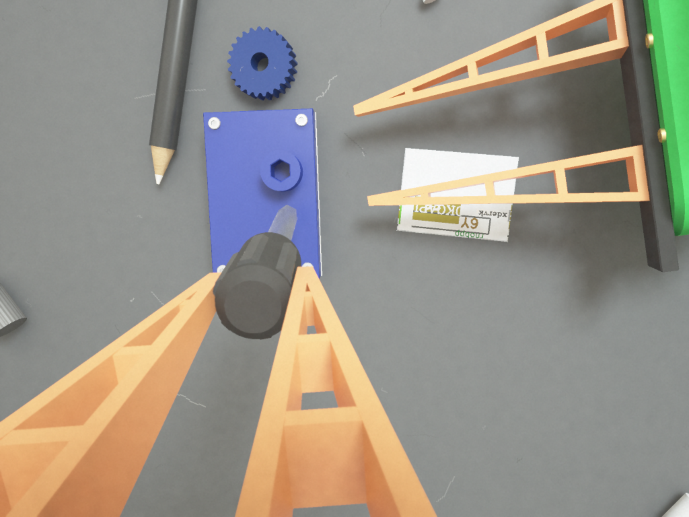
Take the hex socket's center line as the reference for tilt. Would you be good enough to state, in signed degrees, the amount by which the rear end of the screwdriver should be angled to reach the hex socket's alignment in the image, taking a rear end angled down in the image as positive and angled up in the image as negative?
-10°
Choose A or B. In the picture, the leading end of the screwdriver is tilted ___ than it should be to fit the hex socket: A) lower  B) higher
B
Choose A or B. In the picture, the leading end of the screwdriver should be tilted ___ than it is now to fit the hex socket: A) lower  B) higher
A
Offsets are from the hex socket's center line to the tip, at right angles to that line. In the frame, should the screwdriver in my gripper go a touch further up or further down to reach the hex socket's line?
up
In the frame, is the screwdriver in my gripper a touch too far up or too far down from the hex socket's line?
down
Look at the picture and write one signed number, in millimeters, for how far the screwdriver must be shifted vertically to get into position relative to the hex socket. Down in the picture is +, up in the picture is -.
-20 mm
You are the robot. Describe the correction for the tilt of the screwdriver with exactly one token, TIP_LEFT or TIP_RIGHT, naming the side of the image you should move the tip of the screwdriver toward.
TIP_RIGHT
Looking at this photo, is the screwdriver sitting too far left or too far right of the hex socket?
It's sitting too far right.
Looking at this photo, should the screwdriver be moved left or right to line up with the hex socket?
It should be moved left.
